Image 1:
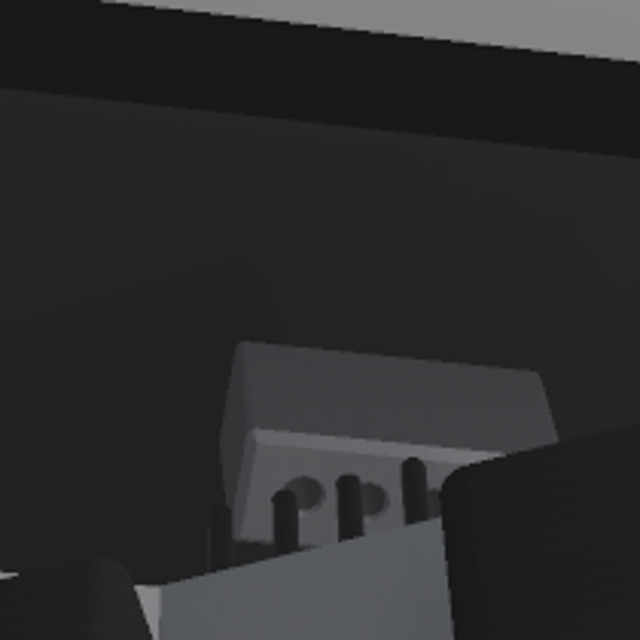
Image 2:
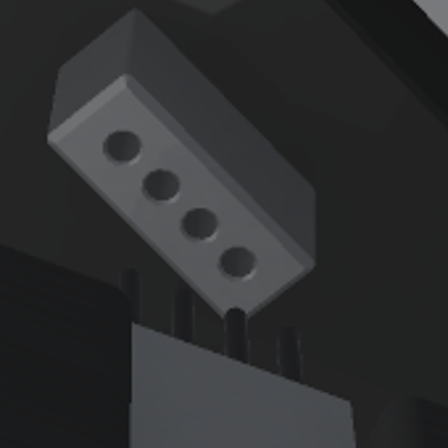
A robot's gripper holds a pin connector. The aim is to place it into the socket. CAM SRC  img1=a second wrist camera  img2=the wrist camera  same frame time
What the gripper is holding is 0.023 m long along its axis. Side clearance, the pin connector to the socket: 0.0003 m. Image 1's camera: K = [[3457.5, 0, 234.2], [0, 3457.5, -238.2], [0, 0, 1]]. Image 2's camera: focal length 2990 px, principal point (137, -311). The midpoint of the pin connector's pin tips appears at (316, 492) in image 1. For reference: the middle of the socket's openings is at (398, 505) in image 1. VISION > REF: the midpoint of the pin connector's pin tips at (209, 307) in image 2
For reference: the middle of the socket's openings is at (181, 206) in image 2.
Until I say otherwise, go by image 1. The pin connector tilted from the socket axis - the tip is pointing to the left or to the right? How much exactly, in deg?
4° right
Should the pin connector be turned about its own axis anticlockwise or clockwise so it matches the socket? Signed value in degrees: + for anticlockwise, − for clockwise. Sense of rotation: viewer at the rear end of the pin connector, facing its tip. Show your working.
Across its tip, its midline runs from (210, 518) to (424, 465)
Matched to the socket, that would run from (206, 477) to (426, 506)
So it's rolled about 25° anticlockwise
Final answer: -25
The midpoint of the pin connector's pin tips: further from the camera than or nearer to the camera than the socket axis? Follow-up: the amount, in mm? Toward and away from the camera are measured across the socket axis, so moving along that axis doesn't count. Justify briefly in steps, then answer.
Image 1: tip at (316, 492), socket at (398, 505)
Image 2: tip at (209, 307), socket at (181, 206)
Let g be the gap along the axis, d the offset away from image 1's camera, and s the offset to the right in image 1
s ≈ -3.0 mm
In image 1 it looks -1.1 mm out along the axis: 0.54 g + 0.84 d + 0.02 s = -1.1
In image 2 it looks 4.3 mm out along the axis: 0.48 g - 0.79 d - 0.38 s = 4.3
Solving: g = 2.2 mm, d = -2.7 mm
Final answer: 2.7 mm nearer
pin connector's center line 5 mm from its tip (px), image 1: (319, 567)
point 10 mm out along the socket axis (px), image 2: (170, 324)
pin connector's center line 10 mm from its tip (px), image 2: (214, 440)
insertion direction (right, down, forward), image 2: [0.06, -0.32, 0.94]
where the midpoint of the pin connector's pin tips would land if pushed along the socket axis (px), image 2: (210, 282)
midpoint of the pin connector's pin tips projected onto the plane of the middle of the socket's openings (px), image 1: (311, 462)
